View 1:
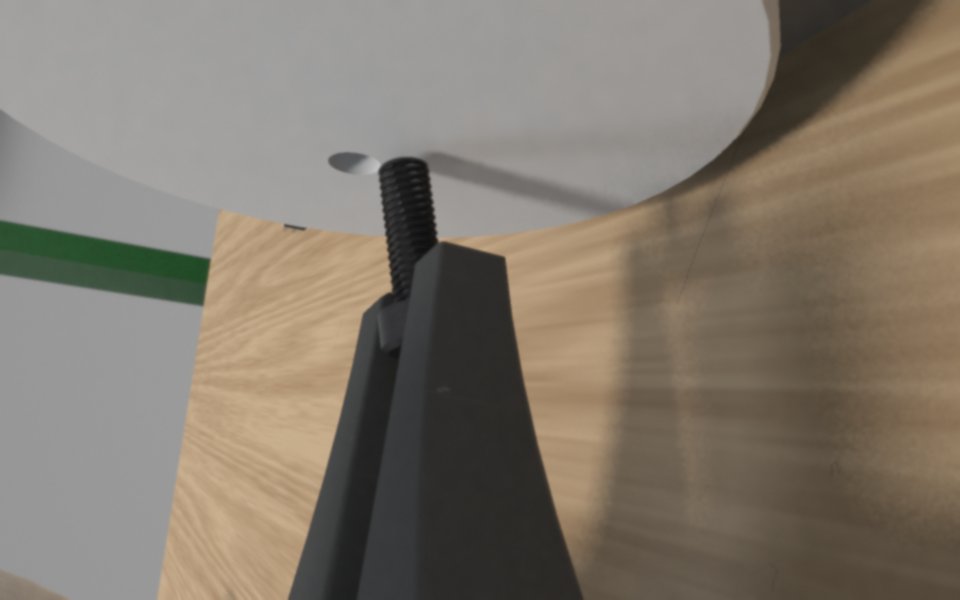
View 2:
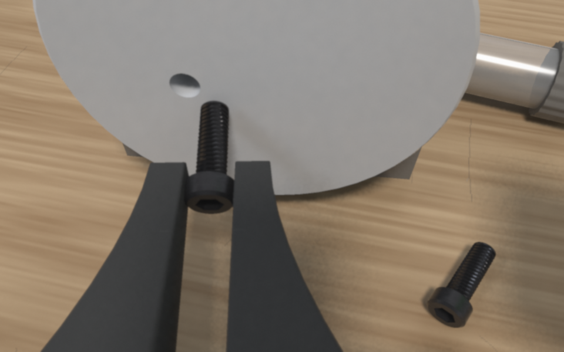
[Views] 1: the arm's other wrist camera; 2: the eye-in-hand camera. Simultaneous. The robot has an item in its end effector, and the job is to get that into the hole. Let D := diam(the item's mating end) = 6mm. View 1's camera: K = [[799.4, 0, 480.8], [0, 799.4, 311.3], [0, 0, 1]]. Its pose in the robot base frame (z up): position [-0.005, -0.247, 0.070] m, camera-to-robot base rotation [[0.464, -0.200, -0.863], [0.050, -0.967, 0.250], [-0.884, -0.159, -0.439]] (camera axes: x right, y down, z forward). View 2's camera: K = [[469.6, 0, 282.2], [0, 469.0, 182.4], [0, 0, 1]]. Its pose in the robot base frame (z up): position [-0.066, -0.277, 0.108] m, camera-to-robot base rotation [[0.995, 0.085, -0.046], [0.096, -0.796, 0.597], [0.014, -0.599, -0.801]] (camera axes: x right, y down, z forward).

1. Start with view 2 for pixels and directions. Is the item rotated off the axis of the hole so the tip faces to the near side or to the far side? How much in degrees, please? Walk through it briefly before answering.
If it were straight, the item would be seen about 46° from end-on
It's seen about 53° from end-on
Its rear end leans 53 - 46 = 7° to the far side, so its tip points to the near side
Answer: 7 degrees to the near side
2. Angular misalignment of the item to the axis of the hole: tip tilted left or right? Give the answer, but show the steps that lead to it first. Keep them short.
Tip at (214,108)
20 mm back along its center line: (210,196)
If it were straight, that would be at (194,187)
The difference has a component of 18.1 px right
At about 5.59 px/mm, that's 18.1 / 5.59 = 3.2 mm
Its rear end leans asin(3.2 / 20) = 9° that way, so its tip points left
Answer: Left
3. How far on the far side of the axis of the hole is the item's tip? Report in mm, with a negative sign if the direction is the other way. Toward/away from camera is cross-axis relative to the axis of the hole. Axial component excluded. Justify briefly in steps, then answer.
View 2: tip at (214,108), hole at (184,85)
View 1: tip at (403,167), hole at (354,163)
Let g be the gap along the axis, d the offset away from view 2's camera, and s the offset to the right in view 2
s ≈ 7.0 mm
In view 2 it looks 2.3 mm out along the axis: 0.7 g + 0.71 d - 0.04 s = 2.3
In view 1 it looks 5.6 mm across the axis (right is positive): 0.81 d + 0.58 s = 5.6
Solving: g = 1.8 mm, d = 1.9 mm
Answer: 1.9
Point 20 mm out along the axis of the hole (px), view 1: (338,326)
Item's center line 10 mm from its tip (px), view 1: (413,248)
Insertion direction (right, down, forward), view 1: [0.05, -0.97, 0.25]
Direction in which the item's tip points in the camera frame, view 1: [-0.14, -0.95, 0.29]
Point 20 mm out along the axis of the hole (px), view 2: (159,162)
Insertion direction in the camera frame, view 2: [0.10, -0.80, 0.60]
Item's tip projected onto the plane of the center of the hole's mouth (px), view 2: (216,102)
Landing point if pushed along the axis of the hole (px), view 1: (404,153)
